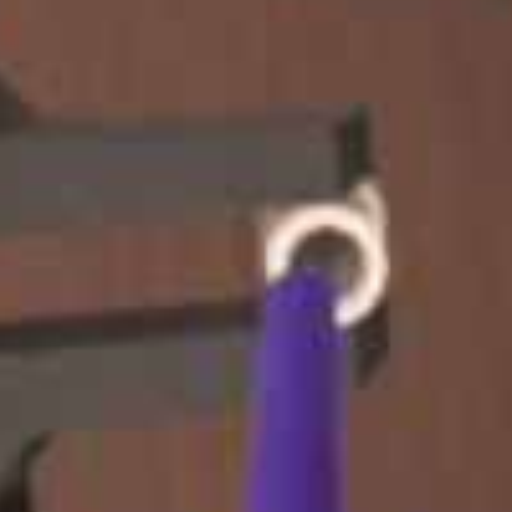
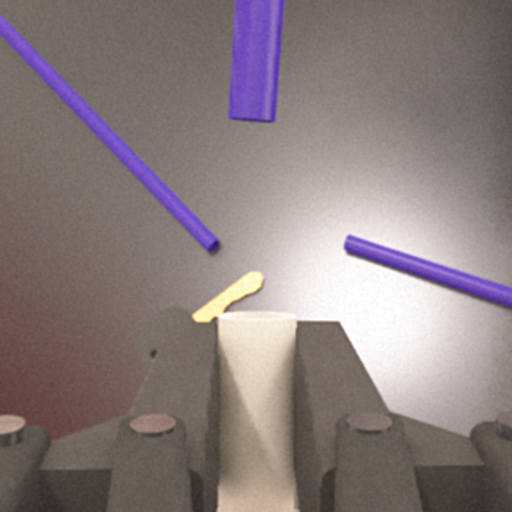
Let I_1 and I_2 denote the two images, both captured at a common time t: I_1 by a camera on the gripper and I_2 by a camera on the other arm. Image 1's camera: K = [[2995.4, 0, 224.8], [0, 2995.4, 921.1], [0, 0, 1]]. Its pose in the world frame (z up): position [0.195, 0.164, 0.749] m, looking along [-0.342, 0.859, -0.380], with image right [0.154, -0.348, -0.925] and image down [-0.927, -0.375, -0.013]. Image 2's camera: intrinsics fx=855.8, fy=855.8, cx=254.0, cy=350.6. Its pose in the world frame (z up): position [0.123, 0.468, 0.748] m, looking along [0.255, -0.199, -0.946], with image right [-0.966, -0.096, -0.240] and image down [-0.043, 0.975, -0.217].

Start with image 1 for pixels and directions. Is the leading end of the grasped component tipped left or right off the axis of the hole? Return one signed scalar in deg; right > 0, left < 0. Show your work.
Leading end at [299, 304]
50 mm back along its center line: [294, 453]
If it were straight, that would be at [315, 408]
The difference has a component of 20.9 px left
At about 13.53 px/mm, that's 20.9 / 13.53 = 1.5 mm
Its tail end leans asin(1.5 / 50) = 2° that way, so its leading end points right
So: 2
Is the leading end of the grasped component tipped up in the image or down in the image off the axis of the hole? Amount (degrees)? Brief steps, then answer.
Leading end at [299, 304]
50 mm back along its center line: [294, 453]
If it were straight, that would be at [315, 408]
The difference has a component of 45.6 px down in the image
At about 13.46 px/mm, that's 45.6 / 13.46 = 3.4 mm
Its tail end leans asin(3.4 / 50) = 4° that way, so its leading end points up in the image
So: 4 degrees up
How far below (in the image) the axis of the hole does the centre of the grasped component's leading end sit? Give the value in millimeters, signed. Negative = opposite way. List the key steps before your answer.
Leading end at [299, 304], hole at [326, 267]
Gap along the axis ≈ 27.9 mm
Pushed straight in, it lands at [292, 261]
Its miss has a component of 6.0 px up in the image
Scale that way ≈ 10.34 px/mm
Offset = 6.0 / 10.34 = 0.6 mm
So: -0.6
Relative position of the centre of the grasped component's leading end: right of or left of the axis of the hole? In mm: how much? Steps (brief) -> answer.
Leading end at [299, 304], hole at [326, 267]
Gap along the axis ≈ 27.9 mm
Pushed straight in, it lands at [292, 261]
Its miss has a component of 34.5 px left
Scale that way ≈ 10.19 px/mm
Offset = 34.5 / 10.19 = 3.4 mm
So: 3.4 mm left
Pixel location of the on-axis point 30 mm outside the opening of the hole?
[337, 314]
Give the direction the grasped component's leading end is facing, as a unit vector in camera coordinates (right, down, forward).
[0.03, -0.41, 0.91]
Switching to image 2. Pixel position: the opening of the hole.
[257, 315]
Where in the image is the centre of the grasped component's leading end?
[251, 120]
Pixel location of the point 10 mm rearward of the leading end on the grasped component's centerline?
[256, 45]
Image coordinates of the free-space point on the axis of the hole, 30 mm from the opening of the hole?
[258, 107]
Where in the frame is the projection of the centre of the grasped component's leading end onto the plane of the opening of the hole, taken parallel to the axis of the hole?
[250, 318]
